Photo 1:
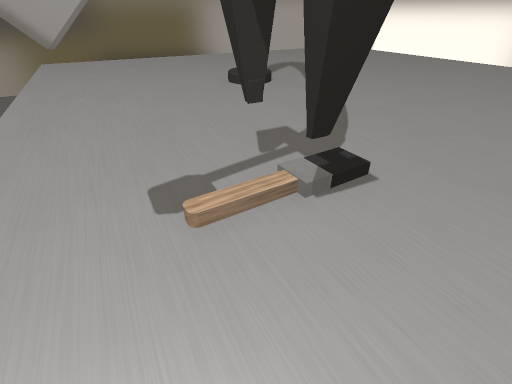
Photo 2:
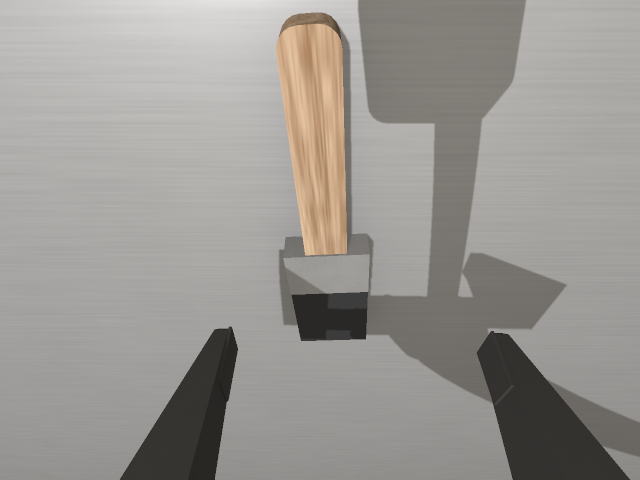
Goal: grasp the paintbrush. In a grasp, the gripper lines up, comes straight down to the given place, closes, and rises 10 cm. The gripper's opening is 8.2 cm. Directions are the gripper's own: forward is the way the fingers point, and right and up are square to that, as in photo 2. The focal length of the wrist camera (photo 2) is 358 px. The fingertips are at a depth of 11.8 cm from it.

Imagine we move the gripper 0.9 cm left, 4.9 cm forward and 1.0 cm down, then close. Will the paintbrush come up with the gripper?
Yes
